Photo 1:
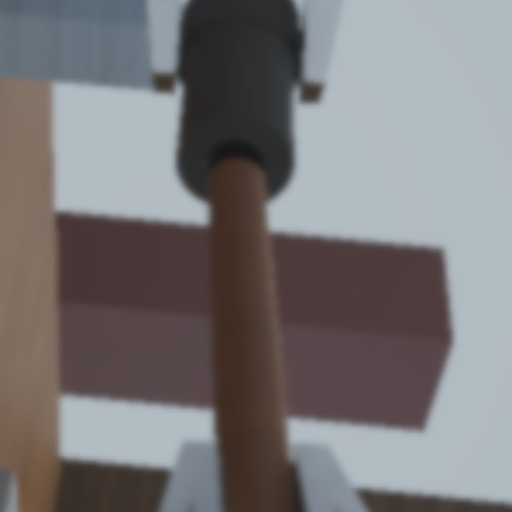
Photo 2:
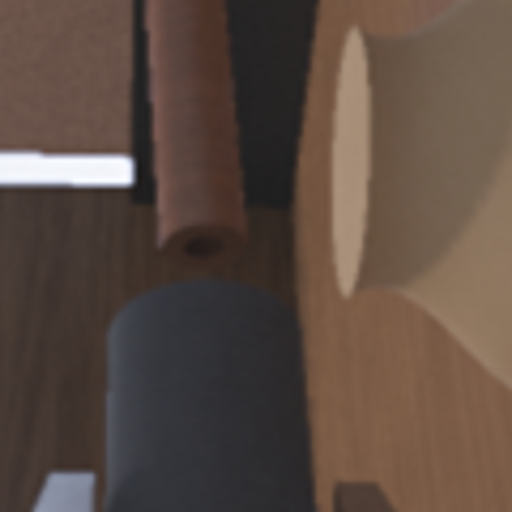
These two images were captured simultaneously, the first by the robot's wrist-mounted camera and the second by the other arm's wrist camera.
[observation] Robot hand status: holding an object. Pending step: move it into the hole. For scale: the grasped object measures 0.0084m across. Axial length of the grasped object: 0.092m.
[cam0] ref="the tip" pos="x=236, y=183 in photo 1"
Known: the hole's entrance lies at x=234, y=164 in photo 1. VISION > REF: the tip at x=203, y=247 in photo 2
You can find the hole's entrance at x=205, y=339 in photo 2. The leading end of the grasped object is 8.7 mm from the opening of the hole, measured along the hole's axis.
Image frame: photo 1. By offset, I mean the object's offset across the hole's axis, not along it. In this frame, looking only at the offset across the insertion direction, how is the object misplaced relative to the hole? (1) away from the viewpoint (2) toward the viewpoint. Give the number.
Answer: 2
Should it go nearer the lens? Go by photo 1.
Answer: No
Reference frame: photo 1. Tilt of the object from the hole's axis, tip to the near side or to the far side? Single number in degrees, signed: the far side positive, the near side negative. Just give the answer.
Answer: 7
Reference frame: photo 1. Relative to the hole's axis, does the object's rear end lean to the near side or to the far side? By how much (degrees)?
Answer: Near side, 7°
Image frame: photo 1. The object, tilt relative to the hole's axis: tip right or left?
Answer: Left
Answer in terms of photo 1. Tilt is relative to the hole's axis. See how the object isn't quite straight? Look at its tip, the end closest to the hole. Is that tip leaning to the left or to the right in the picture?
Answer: Left
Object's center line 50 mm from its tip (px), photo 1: x=250, y=420
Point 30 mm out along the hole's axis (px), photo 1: x=229, y=301
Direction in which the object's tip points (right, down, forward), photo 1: [0.01, -0.59, 0.81]
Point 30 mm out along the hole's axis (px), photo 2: x=198, y=114
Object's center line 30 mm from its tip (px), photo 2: x=186, y=14
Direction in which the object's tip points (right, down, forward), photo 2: [0.02, 0.83, -0.55]
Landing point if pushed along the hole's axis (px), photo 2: x=206, y=318
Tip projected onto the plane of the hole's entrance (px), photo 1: x=237, y=147
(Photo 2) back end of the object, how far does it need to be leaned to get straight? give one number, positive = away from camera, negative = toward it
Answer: +7°
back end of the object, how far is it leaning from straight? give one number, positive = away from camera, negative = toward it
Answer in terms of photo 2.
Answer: -7°
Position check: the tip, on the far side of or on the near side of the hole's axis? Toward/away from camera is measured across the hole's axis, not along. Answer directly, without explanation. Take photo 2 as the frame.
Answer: Near side
